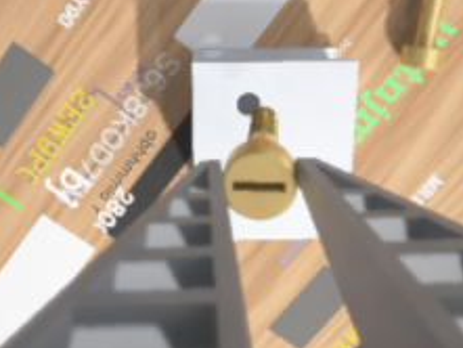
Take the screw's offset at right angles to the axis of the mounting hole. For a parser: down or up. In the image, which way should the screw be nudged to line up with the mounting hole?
down
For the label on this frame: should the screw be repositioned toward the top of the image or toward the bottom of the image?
Bottom
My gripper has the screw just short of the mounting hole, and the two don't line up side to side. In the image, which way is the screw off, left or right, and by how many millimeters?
Right, 2 mm
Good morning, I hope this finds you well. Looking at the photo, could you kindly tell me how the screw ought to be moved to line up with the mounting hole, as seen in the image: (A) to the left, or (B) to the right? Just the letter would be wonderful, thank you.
A
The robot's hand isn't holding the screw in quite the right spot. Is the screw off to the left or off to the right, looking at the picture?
It's off to the right.
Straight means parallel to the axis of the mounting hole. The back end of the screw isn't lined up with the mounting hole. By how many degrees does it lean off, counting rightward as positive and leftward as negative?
-7.4°
